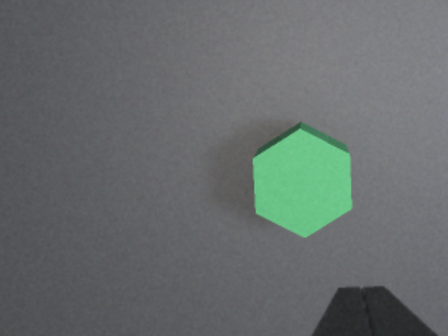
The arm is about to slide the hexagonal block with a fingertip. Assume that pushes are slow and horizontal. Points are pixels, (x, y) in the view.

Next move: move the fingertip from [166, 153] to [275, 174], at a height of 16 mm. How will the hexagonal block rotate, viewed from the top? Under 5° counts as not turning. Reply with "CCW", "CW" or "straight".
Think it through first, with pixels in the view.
In the view, it goes mostly right.
The center of mass is at [303, 177].
The push's line passes through the center of mass.
Pushing right, through the center of mass, slides it with almost no turn.
Answer: straight
